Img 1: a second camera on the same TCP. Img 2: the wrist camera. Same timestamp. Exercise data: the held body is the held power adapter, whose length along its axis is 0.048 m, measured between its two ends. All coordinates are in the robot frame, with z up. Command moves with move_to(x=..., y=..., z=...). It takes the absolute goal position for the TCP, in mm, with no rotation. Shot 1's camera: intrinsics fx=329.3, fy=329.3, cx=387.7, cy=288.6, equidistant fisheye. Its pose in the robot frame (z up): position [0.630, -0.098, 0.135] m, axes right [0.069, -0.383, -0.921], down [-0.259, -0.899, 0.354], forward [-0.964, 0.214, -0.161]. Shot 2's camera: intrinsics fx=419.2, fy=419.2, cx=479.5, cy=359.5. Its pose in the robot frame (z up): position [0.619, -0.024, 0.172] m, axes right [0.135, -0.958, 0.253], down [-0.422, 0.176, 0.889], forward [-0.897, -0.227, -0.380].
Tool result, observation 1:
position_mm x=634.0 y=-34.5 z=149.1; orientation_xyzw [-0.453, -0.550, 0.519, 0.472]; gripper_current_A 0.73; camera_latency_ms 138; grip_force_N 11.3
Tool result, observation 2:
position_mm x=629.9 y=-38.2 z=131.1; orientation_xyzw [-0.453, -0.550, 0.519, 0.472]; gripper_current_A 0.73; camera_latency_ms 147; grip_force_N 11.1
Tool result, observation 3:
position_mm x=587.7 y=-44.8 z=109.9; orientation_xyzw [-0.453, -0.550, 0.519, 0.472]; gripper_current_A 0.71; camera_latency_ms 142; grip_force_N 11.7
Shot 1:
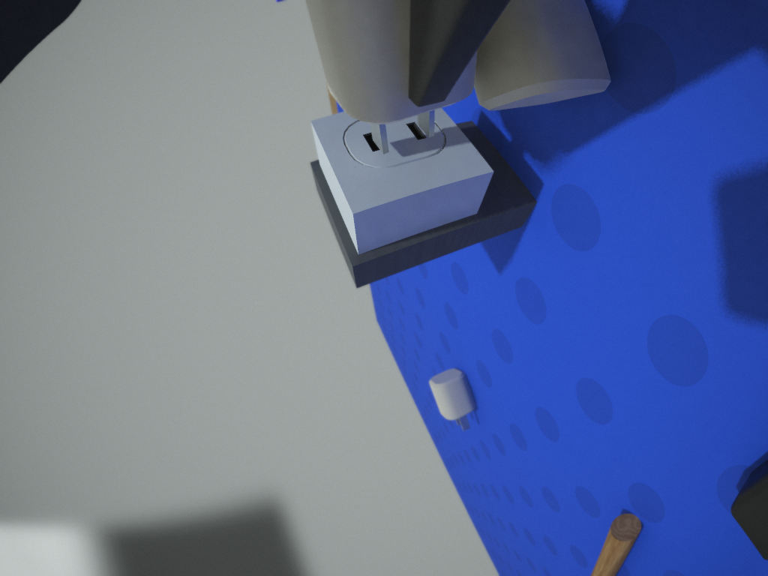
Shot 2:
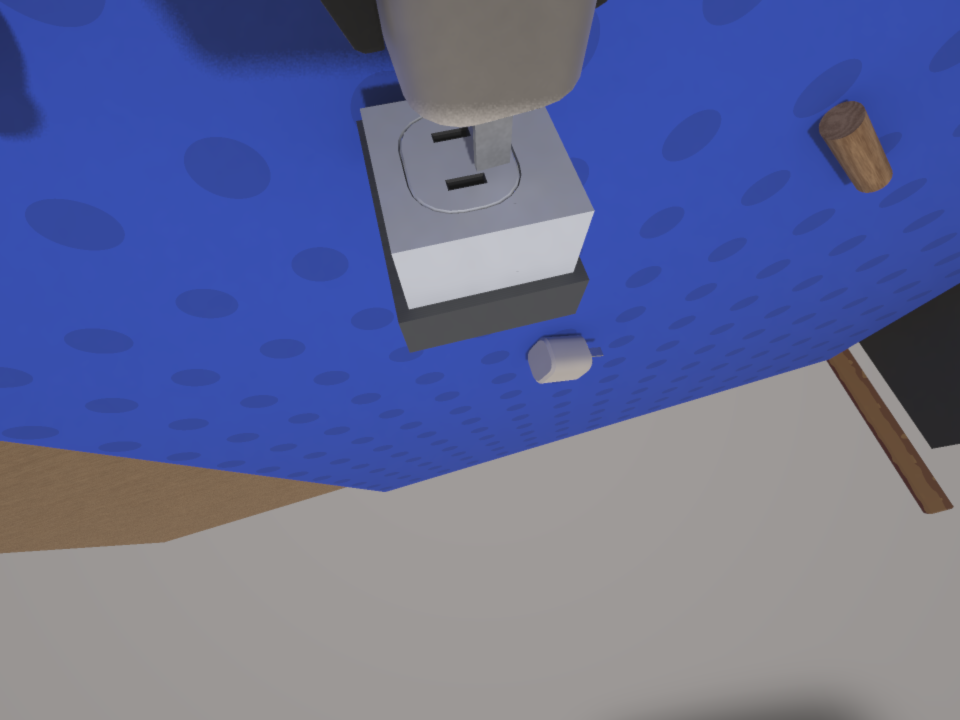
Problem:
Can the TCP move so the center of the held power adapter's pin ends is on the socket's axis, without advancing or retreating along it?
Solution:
move_to(x=587.0, y=-40.1, z=110.2)
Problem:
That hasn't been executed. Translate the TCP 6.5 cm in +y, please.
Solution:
move_to(x=587.7, y=20.2, z=109.9)
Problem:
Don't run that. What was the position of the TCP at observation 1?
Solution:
x=634.0 y=-34.5 z=149.1
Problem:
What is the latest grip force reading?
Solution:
11.7 N
